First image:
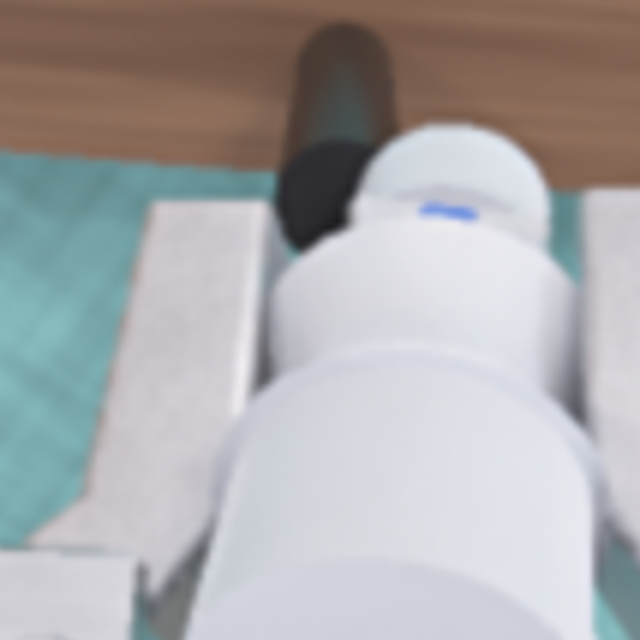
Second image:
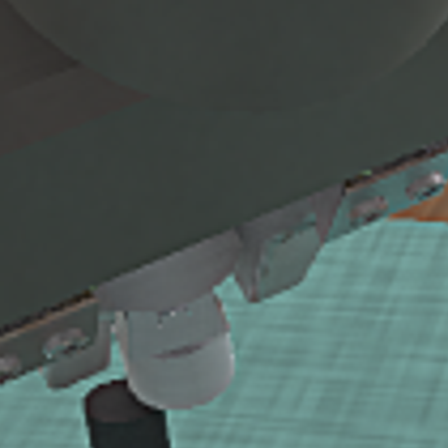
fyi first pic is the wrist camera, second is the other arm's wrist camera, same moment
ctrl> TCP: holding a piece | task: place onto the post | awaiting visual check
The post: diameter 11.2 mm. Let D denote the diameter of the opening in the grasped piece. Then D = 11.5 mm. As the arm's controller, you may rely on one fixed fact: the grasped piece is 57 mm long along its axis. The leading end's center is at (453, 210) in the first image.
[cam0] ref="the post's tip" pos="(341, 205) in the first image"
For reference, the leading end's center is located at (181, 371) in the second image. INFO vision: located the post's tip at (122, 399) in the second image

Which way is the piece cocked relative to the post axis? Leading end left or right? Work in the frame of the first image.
right
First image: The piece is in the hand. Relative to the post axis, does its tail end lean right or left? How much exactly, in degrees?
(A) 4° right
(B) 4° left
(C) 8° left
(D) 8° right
C
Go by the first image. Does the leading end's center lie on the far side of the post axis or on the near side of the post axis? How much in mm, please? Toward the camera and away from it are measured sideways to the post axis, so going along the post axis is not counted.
0.8 mm to the far side
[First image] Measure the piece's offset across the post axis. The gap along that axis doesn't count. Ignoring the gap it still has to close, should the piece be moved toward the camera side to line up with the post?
Yes
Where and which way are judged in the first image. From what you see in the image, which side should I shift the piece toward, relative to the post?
The left
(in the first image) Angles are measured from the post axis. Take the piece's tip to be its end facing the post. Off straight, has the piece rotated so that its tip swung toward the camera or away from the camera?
Toward the camera
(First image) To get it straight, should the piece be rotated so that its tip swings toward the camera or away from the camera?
Away from the camera
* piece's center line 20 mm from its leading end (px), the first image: (434, 340)
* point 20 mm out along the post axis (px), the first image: (339, 279)
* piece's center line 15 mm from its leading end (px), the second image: (163, 296)
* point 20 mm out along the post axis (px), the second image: (100, 275)
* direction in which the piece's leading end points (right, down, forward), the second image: [0.01, 0.59, 0.80]
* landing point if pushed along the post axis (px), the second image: (183, 382)
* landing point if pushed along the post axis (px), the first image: (452, 204)
